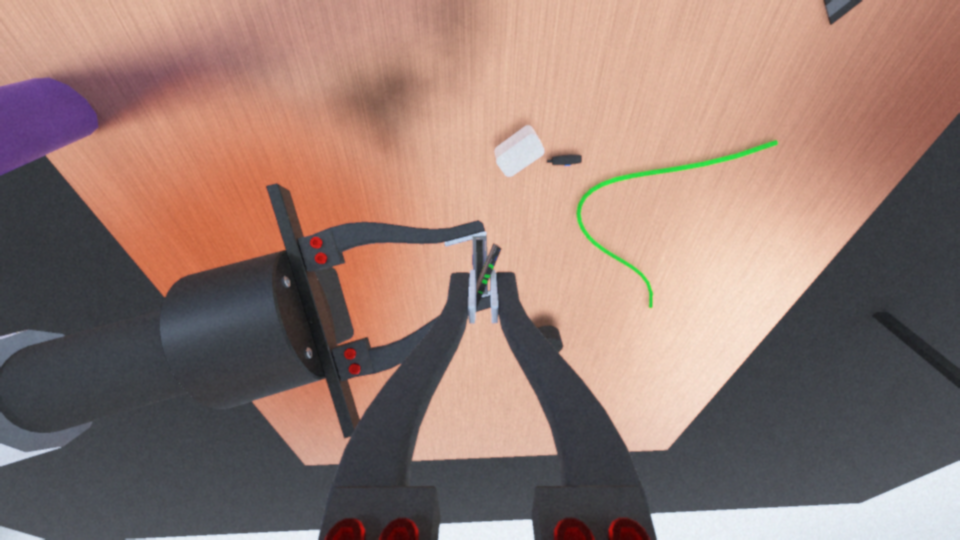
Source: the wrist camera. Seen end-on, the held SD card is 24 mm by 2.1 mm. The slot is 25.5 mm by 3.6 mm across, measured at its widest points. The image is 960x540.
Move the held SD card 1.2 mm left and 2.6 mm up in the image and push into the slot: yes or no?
No. Tilt the held SD card's tail end 2° right and 7° up in the image, pivoting on its leading end. Twist it 23° counterclockwise, as seen from its tail end. Then make that move, and guide it straight in.
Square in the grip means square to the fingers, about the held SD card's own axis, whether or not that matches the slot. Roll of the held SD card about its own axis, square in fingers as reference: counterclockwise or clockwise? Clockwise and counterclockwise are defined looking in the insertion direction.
clockwise
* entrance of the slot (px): (480, 265)
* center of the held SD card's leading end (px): (484, 269)
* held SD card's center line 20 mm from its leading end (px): (485, 275)
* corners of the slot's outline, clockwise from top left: (476, 239), (483, 239), (484, 290), (476, 290)
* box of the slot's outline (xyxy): [476, 239, 484, 290]
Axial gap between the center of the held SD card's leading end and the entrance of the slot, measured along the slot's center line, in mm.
Can't tell exactly when looking along the axis: probably 17 to 36 mm. A side view would help.
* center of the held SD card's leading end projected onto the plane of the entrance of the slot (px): (482, 270)
